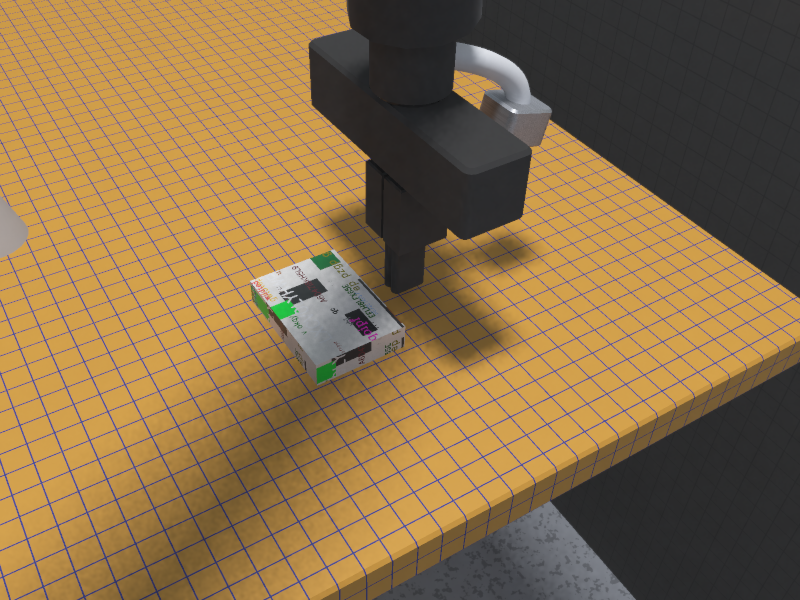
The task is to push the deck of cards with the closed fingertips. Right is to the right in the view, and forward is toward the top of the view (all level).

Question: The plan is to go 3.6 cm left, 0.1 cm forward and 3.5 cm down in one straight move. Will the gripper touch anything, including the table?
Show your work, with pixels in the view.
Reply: Path of the gripper's tip: (403, 284) to (346, 322)
Height above the table: 0.7 cm to -2.8 cm
After 1.0 cm, a finger hits the table at (380, 299).
Answer: Yes
